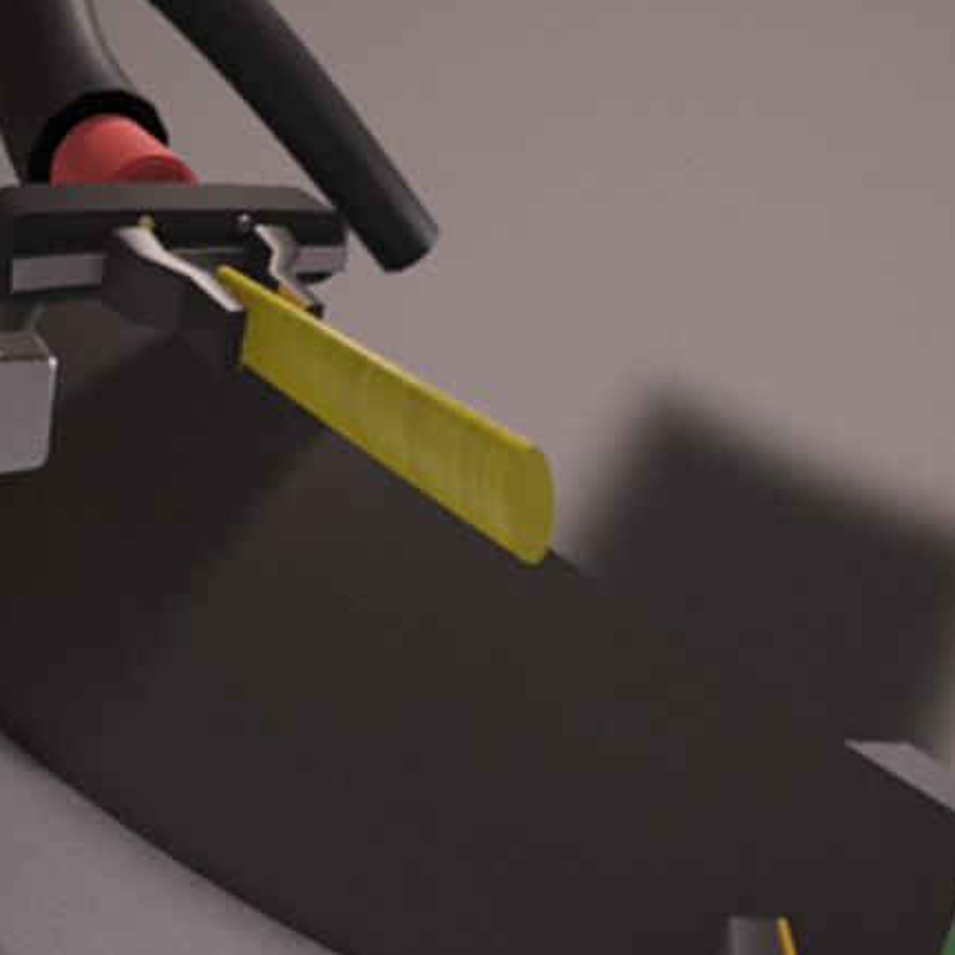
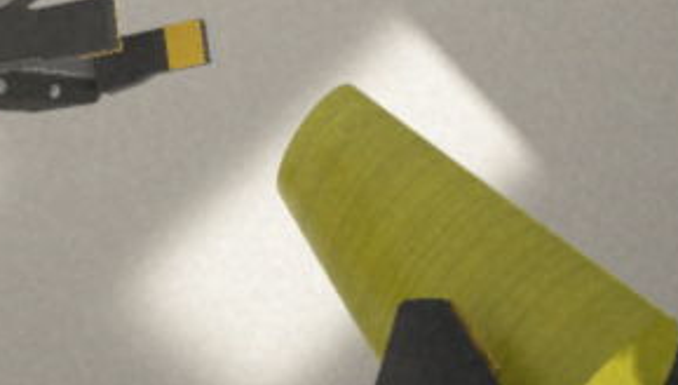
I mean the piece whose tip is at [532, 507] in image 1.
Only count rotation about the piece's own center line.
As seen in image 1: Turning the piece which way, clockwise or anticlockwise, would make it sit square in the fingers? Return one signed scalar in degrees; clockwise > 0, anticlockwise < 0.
25.0
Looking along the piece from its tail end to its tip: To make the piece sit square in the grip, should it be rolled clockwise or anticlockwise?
Anticlockwise
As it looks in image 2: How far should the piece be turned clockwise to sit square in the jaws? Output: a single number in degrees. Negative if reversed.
-25.0
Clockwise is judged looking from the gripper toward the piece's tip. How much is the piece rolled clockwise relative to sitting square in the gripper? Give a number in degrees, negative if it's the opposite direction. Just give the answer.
25.0
